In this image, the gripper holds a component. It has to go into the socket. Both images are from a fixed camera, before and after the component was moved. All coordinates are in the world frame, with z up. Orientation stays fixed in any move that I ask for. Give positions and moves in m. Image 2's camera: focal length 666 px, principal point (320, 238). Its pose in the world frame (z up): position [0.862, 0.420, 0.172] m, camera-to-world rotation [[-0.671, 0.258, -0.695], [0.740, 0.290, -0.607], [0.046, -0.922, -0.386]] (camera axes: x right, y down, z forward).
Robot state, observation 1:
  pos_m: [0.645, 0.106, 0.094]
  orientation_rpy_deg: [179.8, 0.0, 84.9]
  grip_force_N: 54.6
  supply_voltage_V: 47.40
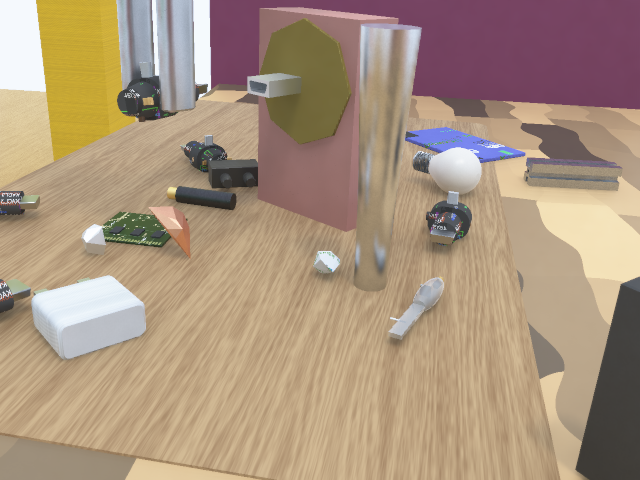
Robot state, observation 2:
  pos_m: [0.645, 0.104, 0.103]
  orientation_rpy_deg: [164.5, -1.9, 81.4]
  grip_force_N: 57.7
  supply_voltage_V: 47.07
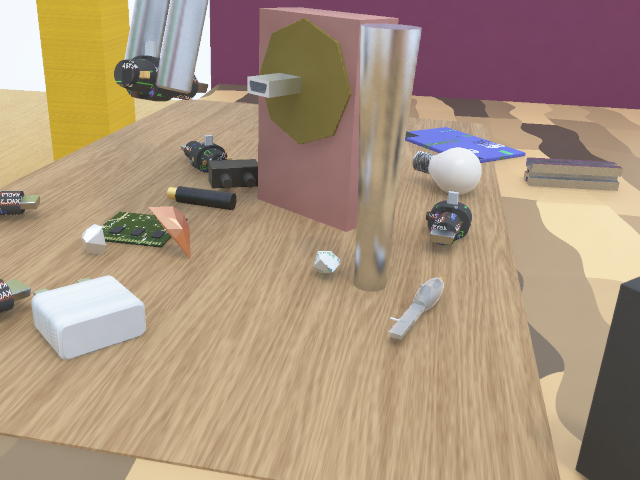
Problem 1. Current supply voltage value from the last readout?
47.07 V
